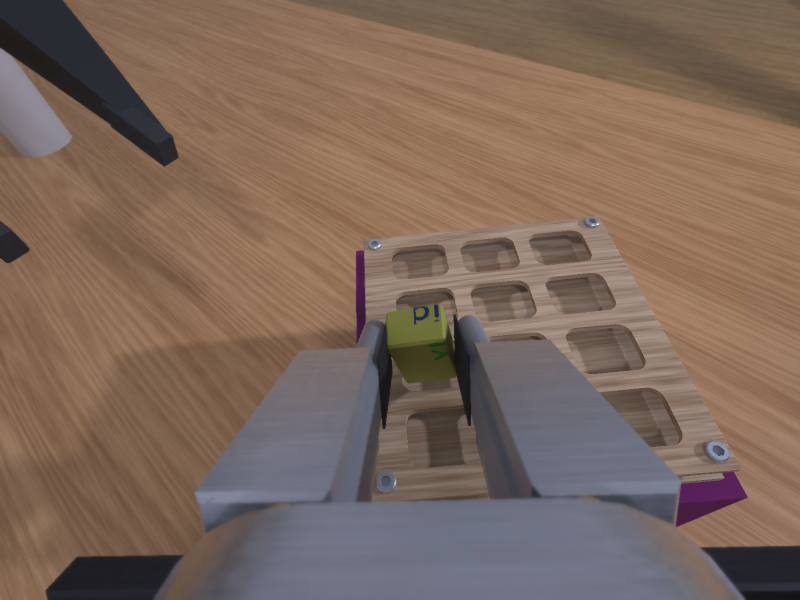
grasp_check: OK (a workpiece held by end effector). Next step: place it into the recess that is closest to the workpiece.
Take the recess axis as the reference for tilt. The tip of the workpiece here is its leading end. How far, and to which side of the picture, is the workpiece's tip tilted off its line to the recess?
10° to the right
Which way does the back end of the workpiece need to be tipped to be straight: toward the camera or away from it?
The back end needs to be tipped away from the camera.
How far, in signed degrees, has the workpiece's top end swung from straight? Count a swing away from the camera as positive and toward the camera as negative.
-3°
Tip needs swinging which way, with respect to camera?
Toward the camera.
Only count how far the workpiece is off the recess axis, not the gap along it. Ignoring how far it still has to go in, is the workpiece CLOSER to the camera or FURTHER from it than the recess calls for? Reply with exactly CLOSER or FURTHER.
CLOSER
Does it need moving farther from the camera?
Yes.
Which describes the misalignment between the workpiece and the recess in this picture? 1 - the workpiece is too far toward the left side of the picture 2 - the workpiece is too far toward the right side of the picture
1
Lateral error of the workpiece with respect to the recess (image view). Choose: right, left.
Left
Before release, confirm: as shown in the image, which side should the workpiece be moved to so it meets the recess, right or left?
Right
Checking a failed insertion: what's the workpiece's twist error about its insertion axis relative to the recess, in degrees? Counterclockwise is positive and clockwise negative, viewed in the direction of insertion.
-4°
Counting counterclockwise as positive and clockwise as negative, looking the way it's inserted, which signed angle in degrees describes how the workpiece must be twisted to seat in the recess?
4°
